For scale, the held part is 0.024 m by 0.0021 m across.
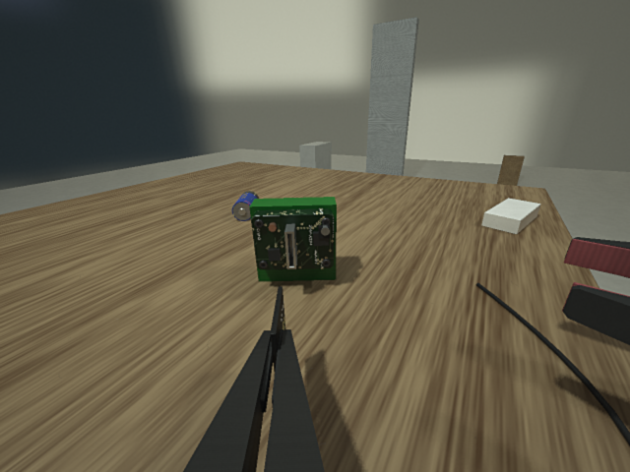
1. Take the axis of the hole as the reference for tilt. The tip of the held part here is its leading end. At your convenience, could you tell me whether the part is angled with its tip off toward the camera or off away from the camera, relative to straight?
Away
